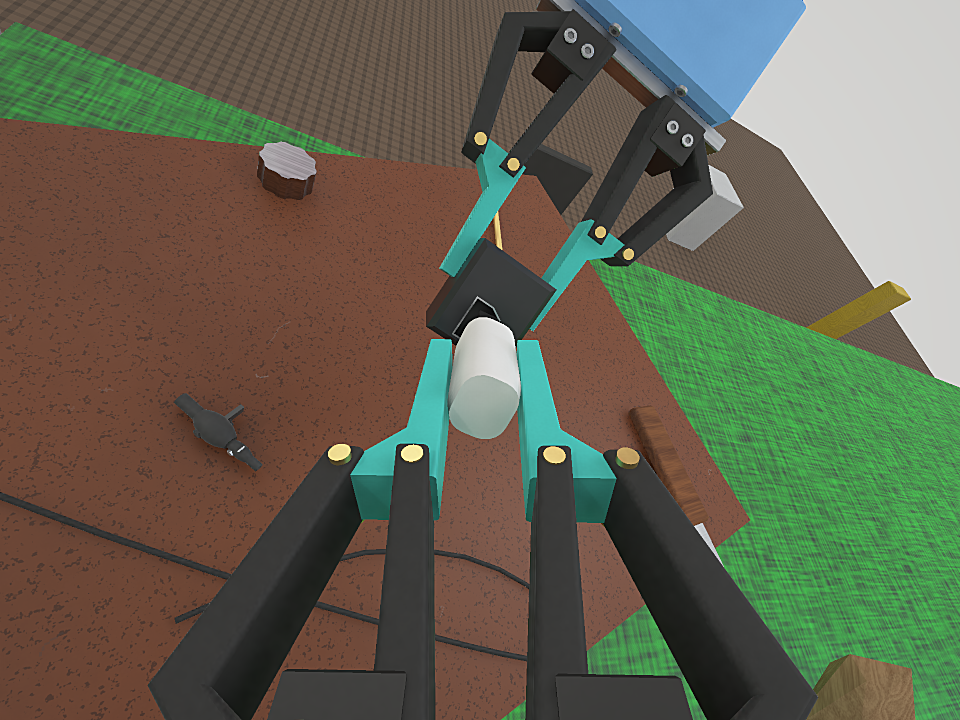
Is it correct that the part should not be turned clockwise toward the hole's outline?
No

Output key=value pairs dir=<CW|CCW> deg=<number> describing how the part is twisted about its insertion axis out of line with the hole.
dir=CCW deg=9

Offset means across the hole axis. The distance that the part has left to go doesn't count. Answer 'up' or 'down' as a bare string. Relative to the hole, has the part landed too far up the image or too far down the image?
down

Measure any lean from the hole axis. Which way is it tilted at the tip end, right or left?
right

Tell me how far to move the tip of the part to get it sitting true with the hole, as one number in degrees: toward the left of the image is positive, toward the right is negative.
7°

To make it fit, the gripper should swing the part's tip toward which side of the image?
Left

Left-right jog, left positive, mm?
1.1 mm

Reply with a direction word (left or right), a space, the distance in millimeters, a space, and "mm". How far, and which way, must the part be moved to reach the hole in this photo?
left 1.1 mm

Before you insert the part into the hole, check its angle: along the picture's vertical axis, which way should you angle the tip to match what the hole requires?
Down
